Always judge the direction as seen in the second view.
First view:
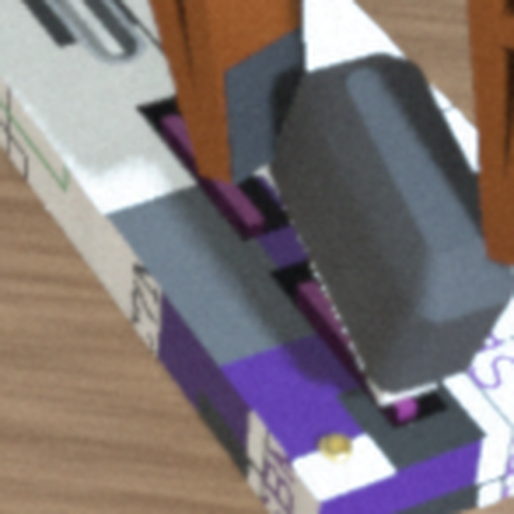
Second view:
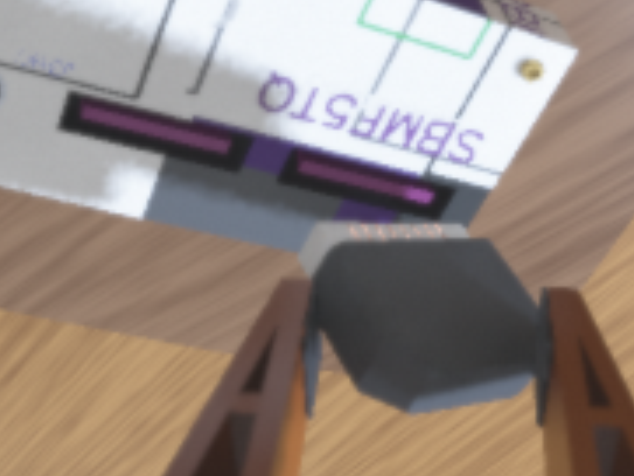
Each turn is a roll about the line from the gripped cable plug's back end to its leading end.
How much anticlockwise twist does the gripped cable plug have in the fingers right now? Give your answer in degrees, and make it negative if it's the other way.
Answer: -31
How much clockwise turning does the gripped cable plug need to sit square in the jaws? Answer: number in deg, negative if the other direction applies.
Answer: -31
